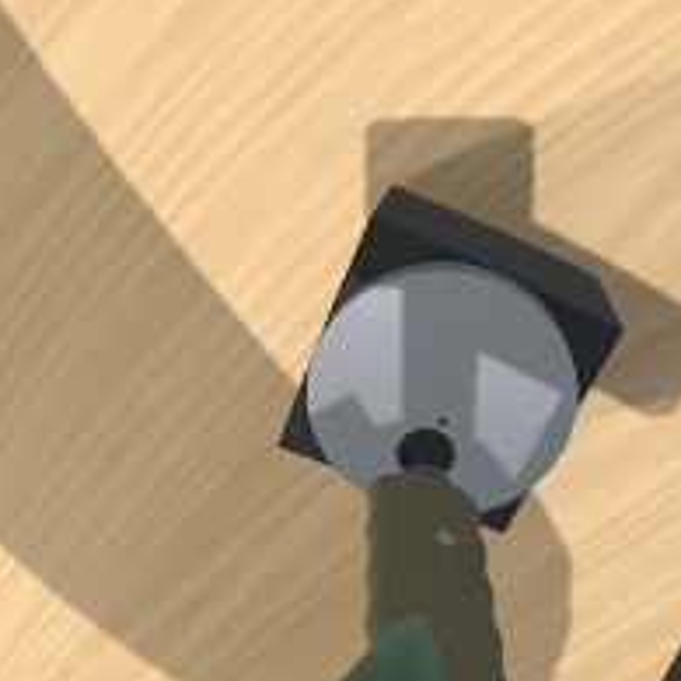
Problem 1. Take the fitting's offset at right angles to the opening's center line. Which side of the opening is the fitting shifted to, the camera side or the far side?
The camera side, 5 mm.

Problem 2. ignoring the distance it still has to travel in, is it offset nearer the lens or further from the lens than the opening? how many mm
nearer the lens, 5 mm

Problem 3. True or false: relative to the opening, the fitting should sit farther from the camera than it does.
True

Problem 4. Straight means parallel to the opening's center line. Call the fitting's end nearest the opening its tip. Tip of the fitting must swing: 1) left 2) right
2
